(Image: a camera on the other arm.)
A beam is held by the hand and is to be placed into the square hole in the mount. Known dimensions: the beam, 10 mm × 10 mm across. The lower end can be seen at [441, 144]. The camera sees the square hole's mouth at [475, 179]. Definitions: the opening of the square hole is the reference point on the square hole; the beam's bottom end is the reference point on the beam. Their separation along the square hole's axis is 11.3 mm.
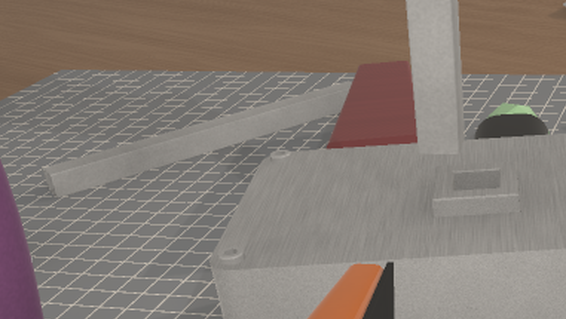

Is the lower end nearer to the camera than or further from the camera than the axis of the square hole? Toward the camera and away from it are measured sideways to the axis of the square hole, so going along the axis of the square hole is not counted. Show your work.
Lower end at [441, 144], square hole at [475, 179]
Gap along the axis ≈ 11.3 mm
Pushed straight in, it lands at [446, 187]
Its miss has a component of 5.3 px nearer to the camera
Scale that way ≈ 1.61 px/mm
Offset = 5.3 / 1.61 = 3.3 mm
So: nearer

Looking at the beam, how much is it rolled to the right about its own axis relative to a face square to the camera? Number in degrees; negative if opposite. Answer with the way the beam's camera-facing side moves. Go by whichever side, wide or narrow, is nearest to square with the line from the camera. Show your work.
Across its lower end, its midline runs from [421, 143] to [462, 144]
Square to the camera, that would run from [421, 145] to [462, 143]
So it's rolled about 11° to the left
So: -11

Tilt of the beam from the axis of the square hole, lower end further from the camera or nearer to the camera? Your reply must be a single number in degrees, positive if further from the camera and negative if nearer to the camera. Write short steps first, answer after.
If it were straight, the beam would be seen about 69° from end-on
It's seen about 63° from end-on
Its upper end leans 69 - 63 = 6° nearer to the camera, so its lower end points further from the camera
So: 6

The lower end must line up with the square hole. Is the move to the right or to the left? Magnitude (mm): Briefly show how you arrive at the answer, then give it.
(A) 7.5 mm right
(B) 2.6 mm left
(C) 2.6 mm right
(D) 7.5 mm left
Lower end at [441, 144], square hole at [475, 179]
Gap along the axis ≈ 11.3 mm
Pushed straight in, it lands at [446, 187]
Its miss has a component of 30.1 px to the left
Scale that way ≈ 4.02 px/mm
Offset = 30.1 / 4.02 = 7.5 mm
So: A

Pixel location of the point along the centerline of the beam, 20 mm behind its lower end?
[436, 66]

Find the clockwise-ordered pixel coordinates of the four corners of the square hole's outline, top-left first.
[453, 171], [498, 168], [499, 187], [451, 190]

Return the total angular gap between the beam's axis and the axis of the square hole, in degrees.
6
